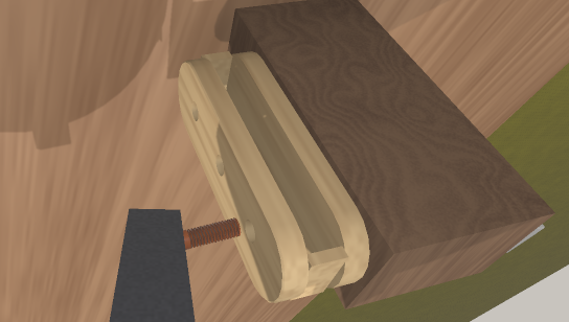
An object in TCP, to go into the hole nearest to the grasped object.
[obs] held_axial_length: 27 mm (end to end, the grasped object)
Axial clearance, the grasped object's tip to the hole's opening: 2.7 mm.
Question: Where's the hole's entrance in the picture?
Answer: (250, 231)

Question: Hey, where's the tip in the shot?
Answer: (237, 226)

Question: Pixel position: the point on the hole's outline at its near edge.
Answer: (254, 230)

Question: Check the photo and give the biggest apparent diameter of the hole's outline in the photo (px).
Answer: 24 px

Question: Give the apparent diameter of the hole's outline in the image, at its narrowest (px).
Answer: 9 px

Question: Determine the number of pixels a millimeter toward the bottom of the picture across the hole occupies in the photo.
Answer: 4.0

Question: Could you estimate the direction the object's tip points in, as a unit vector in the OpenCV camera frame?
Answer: [0.96, -0.22, 0.17]

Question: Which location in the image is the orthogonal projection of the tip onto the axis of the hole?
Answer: (240, 233)

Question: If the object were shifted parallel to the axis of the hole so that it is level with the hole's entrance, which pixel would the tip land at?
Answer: (247, 224)

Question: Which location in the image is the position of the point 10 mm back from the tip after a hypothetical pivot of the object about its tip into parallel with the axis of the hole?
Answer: (199, 235)

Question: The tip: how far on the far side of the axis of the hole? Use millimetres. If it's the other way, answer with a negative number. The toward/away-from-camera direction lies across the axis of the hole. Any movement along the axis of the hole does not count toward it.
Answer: 1

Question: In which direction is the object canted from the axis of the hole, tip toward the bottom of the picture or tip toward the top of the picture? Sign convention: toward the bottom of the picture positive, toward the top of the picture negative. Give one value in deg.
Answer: -1

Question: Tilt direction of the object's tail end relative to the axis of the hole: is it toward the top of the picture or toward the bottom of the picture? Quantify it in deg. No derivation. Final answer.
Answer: Down, 1°

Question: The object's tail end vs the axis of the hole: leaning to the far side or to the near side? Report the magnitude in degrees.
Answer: Far side, 2°

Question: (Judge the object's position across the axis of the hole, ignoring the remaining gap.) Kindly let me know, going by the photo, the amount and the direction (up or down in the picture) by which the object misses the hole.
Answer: Up, 2 mm

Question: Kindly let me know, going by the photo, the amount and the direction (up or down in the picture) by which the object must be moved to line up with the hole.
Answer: Down, 2 mm
